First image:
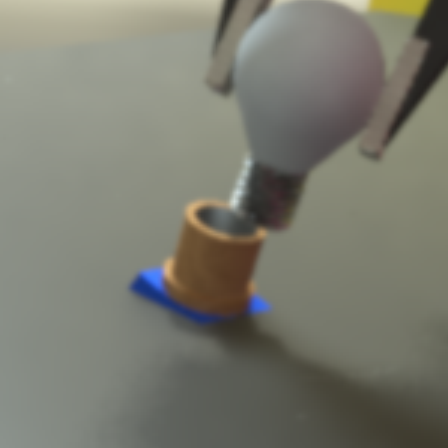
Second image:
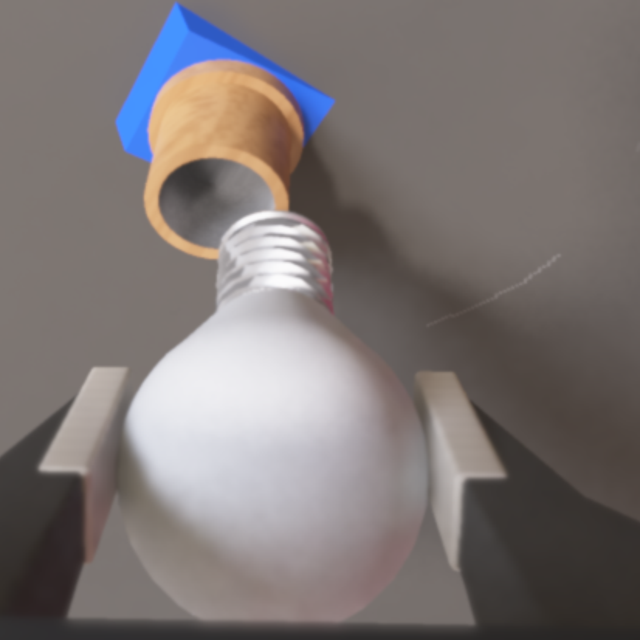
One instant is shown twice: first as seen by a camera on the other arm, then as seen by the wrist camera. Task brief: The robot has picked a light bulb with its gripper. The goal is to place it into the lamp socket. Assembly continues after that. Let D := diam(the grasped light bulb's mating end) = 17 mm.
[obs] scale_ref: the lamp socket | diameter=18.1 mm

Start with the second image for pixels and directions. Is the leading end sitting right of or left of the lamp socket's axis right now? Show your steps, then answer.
Leading end at (275, 250), lamp socket at (216, 205)
Gap along the axis ≈ 6.5 mm
Pushed straight in, it lands at (276, 222)
Its miss has a component of 61.8 px right
Scale that way ≈ 6.45 px/mm
Offset = 61.8 / 6.45 = 9.6 mm
Answer: right
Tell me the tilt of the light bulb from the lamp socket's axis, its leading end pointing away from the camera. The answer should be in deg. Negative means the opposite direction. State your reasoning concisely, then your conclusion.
If it were straight, the light bulb would be seen about 41° from end-on
It's seen about 42° from end-on
Its back end leans 42 - 41 = 1° away from the camera, so its leading end points toward the camera
Answer: -1
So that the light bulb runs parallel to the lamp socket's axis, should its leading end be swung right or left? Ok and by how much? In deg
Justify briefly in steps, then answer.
Leading end at (275, 250)
50 mm back along its center line: (271, 557)
If it were straight, that would be at (257, 553)
The difference has a component of 14.8 px right
At about 9.18 px/mm, that's 14.8 / 9.18 = 1.6 mm
Its back end leans asin(1.6 / 50) = 2° that way, so its leading end points left
Answer: right, 2°
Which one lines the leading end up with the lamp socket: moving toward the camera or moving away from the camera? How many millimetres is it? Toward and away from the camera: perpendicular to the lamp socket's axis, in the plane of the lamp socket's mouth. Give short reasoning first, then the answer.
The second image: leading end at (275, 250), lamp socket at (216, 205)
The first image: leading end at (260, 216), lamp socket at (226, 221)
Let g be the gap along the axis, d the offset away from the second image's camera, and s the offset to the right in the second image
s ≈ 9.6 mm
In the second image it looks 5.5 mm out along the axis: 0.63 g + 0.78 d - 0.04 s = 5.5
In the first image it looks 3.8 mm out along the axis: 0.91 g - 0.38 d - 0.13 s = 3.8
Solving: g = 6.5 mm, d = 2.3 mm
Answer: toward, 2.3 mm
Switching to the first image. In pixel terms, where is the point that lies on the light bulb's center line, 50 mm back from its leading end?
(324, 30)
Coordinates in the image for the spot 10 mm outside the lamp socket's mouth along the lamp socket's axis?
(236, 187)
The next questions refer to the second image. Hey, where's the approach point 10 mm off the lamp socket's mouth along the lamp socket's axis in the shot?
(210, 247)
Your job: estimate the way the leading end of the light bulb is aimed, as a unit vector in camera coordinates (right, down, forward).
[0.02, -0.63, 0.78]
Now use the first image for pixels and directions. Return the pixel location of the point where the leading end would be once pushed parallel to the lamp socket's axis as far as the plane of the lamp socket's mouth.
(254, 237)
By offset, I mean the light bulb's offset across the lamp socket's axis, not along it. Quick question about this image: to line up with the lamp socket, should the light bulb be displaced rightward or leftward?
It should be displaced leftward.
